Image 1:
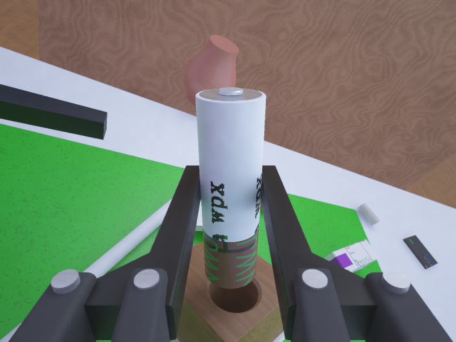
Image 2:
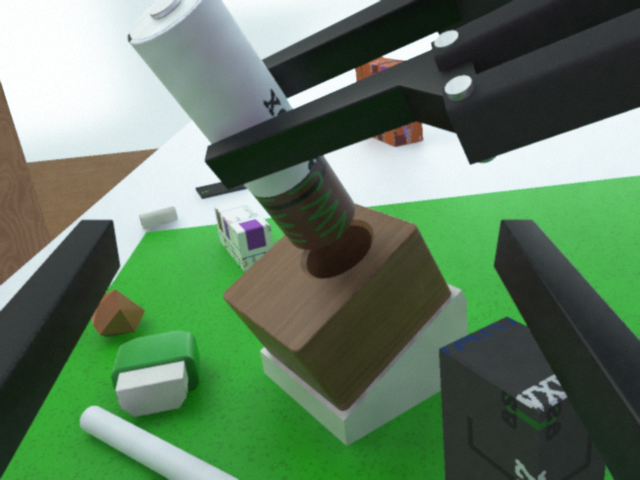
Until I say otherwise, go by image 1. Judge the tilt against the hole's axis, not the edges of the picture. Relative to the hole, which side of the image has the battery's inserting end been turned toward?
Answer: Right

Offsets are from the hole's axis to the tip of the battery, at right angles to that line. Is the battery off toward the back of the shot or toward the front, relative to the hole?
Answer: Toward the front

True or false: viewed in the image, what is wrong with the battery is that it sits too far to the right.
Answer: False
